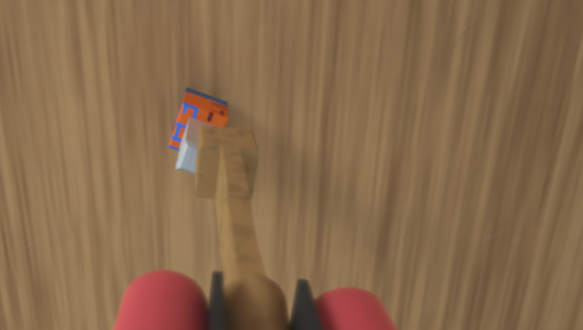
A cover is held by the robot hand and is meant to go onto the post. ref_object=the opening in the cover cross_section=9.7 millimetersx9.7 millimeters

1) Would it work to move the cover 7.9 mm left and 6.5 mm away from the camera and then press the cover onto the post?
Not yet. Tilt the cover's rear end 3 deg left and 7 deg towards the camera, pivoting on its leading end. Twist it 14 deg clockwise, as seen from its rear end. Then make that move, and slide it straight on.
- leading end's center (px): [223, 152]
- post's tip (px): [195, 160]
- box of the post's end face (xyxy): [180, 146, 210, 175]
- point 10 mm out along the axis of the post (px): [194, 170]
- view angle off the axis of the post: 16 deg
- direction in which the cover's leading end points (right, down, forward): [-0.03, -0.51, 0.86]
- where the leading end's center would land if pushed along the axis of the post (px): [222, 139]
